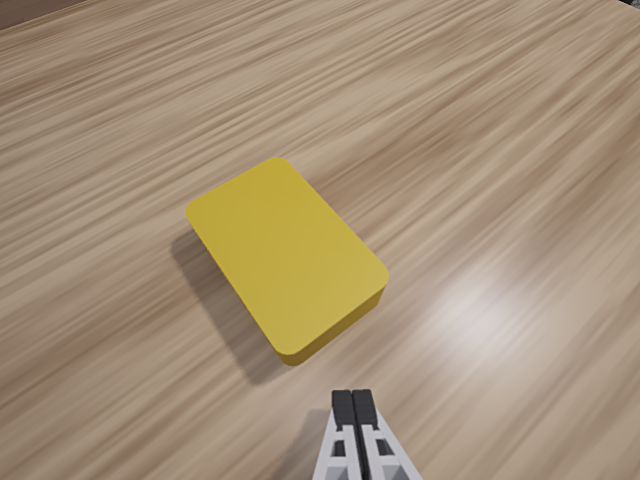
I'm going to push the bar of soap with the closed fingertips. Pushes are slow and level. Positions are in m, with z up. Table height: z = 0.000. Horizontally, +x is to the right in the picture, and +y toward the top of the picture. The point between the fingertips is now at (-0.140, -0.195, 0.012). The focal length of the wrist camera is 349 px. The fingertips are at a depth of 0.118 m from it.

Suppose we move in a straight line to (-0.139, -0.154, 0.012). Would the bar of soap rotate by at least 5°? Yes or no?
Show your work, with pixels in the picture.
The push goes from (351, 404) to (350, 289).
In the picture, it goes mostly up.
The center of mass is at (284, 253).
The push's line passes right of the center of mass.
Pushing up, right of the center of mass, turns it counterclockwise.
Answer: Yes

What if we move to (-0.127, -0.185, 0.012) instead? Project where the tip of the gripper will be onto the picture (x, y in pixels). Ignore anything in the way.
(389, 371)

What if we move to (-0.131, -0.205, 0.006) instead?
(379, 438)

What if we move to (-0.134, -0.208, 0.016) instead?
(376, 449)
